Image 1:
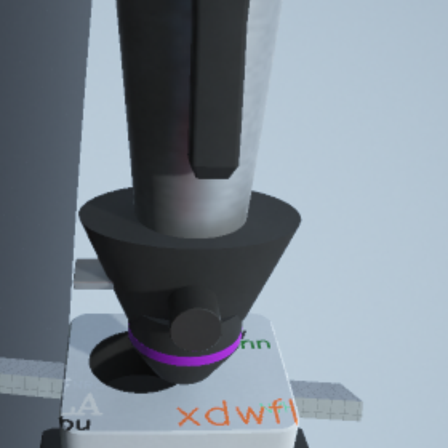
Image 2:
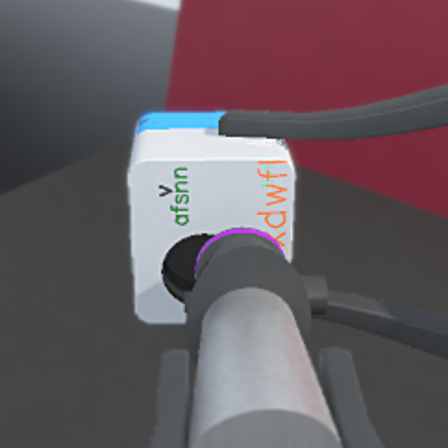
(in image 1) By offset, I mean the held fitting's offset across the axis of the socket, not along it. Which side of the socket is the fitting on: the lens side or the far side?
the lens side
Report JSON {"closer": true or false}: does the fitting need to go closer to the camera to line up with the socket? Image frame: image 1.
{"closer": false}
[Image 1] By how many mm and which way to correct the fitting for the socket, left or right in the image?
7.0 mm left
